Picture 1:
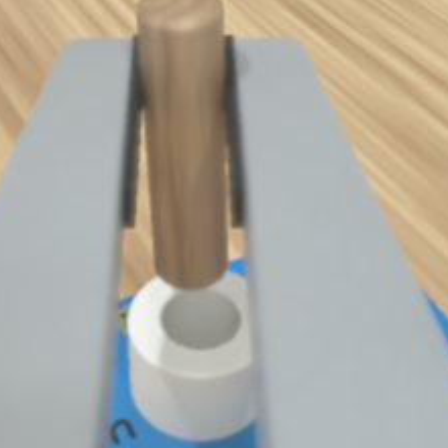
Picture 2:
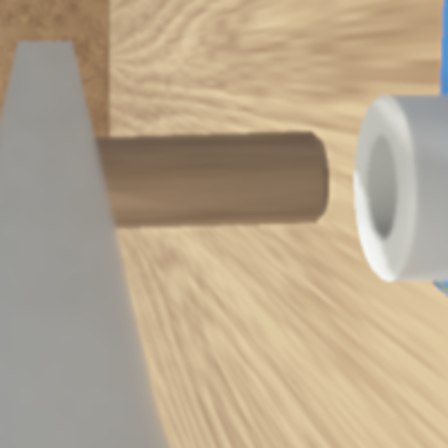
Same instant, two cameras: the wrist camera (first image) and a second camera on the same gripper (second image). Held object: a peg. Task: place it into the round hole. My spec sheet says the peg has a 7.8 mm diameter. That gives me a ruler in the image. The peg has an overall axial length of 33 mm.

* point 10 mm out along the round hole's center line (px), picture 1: (201, 246)
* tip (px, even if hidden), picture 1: (191, 267)
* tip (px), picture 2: (320, 176)
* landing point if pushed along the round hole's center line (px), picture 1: (191, 295)
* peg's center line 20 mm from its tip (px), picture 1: (184, 115)
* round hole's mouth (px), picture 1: (200, 316)
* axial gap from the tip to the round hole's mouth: 4 mm
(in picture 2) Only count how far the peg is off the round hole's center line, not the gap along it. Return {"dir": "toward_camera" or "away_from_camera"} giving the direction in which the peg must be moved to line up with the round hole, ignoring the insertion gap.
{"dir": "toward_camera"}
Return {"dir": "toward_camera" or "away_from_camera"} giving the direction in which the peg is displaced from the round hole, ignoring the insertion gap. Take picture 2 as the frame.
{"dir": "away_from_camera"}
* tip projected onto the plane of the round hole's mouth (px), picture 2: (368, 176)
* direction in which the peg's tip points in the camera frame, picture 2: [1.00, -0.03, -0.02]
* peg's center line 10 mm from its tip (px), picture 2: (202, 179)
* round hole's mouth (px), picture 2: (379, 187)
